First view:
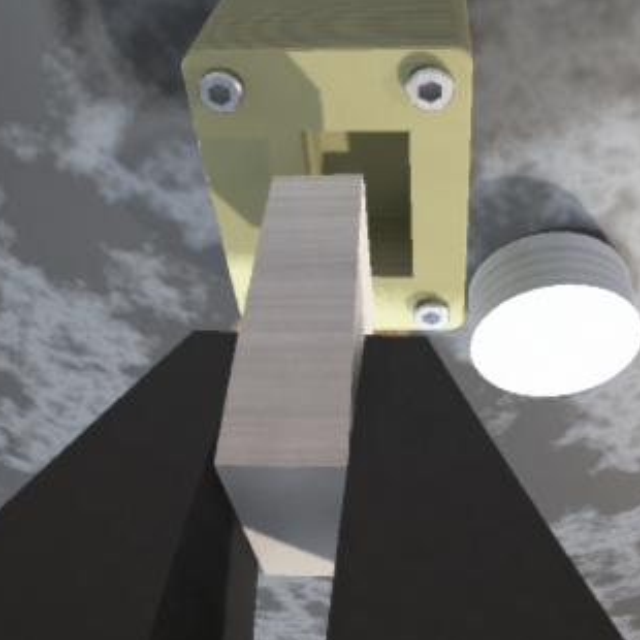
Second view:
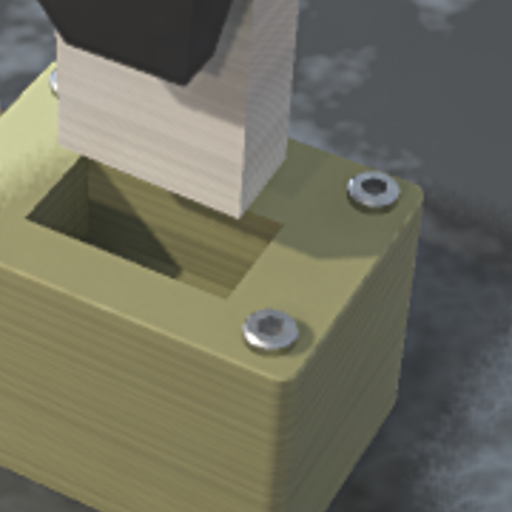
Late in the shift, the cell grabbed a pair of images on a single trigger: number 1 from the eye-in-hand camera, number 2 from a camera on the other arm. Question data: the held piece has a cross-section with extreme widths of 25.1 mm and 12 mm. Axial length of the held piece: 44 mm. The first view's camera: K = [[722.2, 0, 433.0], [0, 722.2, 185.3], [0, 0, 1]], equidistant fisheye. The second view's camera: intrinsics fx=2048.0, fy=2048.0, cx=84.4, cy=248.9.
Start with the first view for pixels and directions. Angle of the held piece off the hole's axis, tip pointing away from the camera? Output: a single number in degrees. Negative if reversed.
+2
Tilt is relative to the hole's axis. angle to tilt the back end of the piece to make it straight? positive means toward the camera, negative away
-2°
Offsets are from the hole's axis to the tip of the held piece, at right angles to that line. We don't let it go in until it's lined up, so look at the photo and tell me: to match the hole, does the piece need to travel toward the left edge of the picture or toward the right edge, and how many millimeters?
Toward the right edge, 4.2 mm
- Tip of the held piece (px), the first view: (326, 247)
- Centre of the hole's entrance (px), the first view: (360, 210)
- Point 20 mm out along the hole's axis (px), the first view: (348, 308)
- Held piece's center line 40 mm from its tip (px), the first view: (302, 499)
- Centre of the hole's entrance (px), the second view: (153, 221)
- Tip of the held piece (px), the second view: (171, 151)
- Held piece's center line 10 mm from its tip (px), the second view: (173, 90)
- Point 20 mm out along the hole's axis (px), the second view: (156, 96)
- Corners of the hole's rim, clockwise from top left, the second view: (87, 149), (284, 224), (226, 300), (24, 218)
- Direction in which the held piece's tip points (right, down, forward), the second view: [0.01, 0.69, 0.72]
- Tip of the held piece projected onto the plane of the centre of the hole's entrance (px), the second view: (170, 201)
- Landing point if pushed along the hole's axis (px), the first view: (332, 210)
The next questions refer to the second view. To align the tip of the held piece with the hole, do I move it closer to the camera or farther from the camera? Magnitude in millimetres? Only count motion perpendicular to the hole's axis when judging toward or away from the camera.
Closer, 3.7 mm
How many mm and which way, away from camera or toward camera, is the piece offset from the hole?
3.7 mm away from the camera.
